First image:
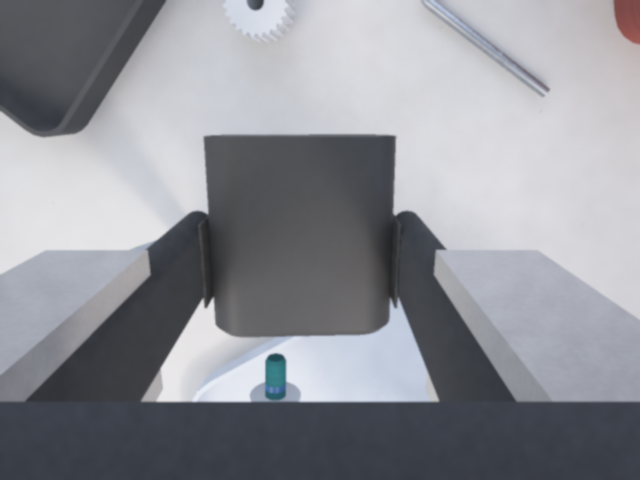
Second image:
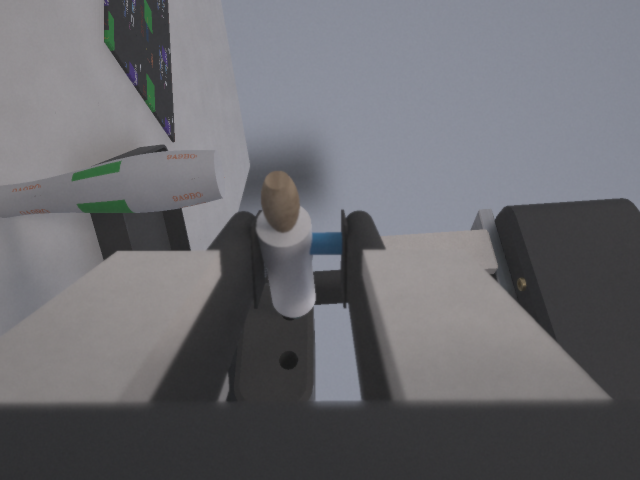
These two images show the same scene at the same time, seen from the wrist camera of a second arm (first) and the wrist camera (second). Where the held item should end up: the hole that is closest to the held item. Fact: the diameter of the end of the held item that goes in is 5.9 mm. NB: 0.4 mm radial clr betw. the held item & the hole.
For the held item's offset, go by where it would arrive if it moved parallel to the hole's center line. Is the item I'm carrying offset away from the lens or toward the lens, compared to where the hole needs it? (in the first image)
It's offset toward the lens.

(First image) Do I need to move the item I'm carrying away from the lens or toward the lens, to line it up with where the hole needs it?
I need to move it away from the lens.

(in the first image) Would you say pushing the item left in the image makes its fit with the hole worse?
No

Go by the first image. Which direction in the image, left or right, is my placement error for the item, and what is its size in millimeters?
Right, 3 mm
